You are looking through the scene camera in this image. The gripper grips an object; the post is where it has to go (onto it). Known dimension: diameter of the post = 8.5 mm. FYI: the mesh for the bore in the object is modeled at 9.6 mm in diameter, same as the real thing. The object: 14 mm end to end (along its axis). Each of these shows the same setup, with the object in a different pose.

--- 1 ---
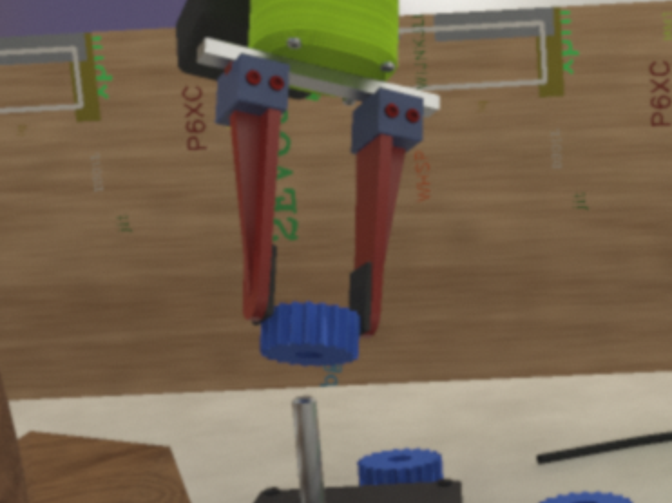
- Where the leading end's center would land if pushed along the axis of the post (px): (313, 401)
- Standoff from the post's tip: 15.9 mm

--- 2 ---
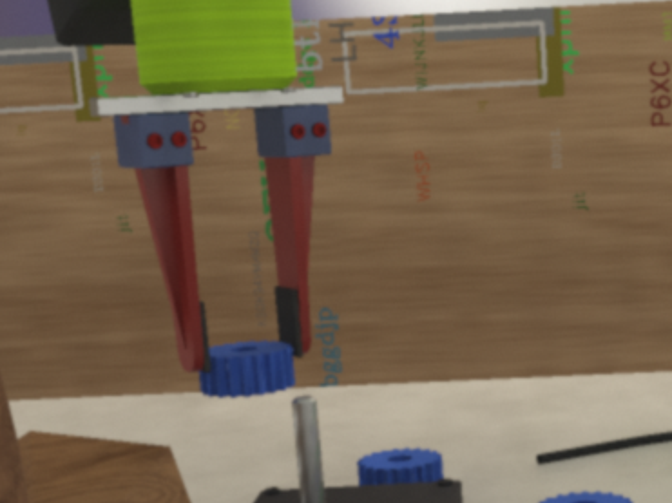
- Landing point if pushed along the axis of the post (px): (248, 391)
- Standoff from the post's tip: 1.5 mm

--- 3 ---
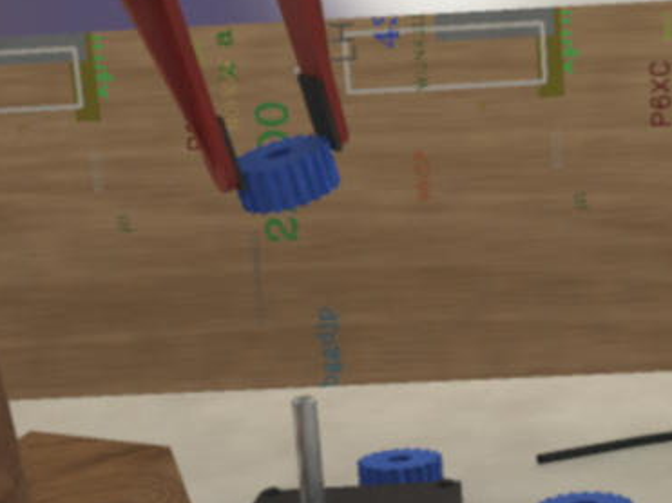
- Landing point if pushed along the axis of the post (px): (310, 404)
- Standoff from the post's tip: 69.9 mm

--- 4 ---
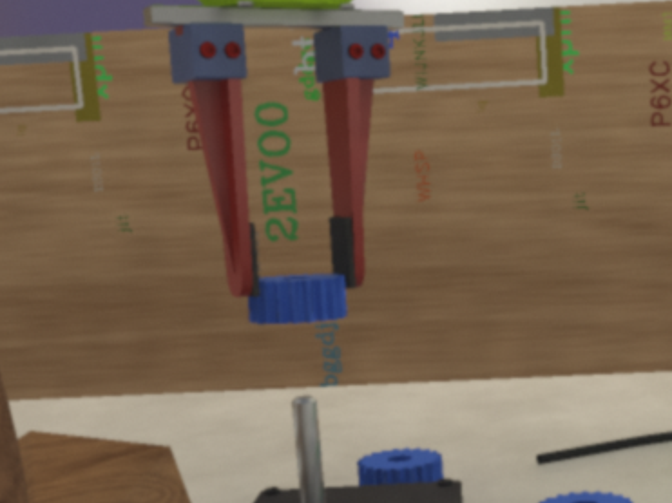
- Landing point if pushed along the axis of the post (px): (305, 396)
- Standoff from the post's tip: 27.0 mm

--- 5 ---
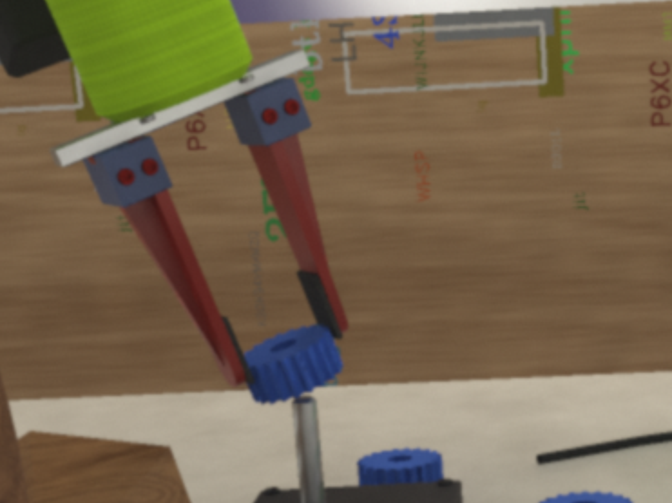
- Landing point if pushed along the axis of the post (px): (299, 396)
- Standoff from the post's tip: 5.2 mm

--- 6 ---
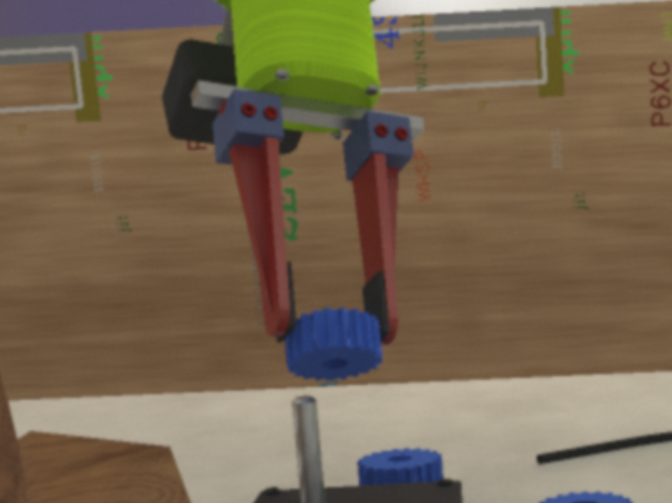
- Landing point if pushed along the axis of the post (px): (337, 392)
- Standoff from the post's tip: 10.2 mm

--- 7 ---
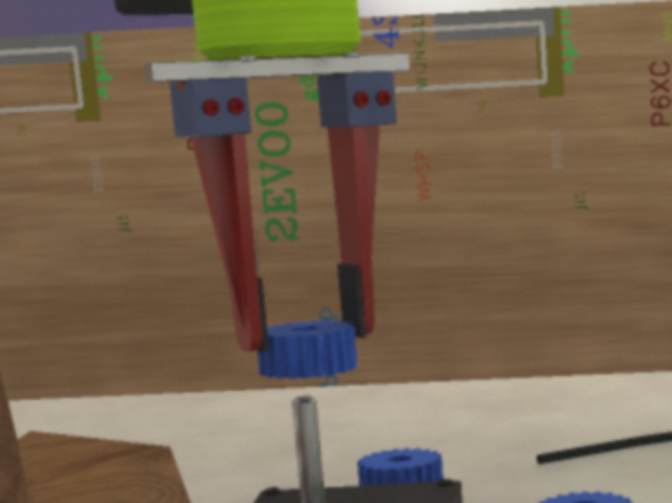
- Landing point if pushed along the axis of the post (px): (311, 400)
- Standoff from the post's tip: 10.9 mm
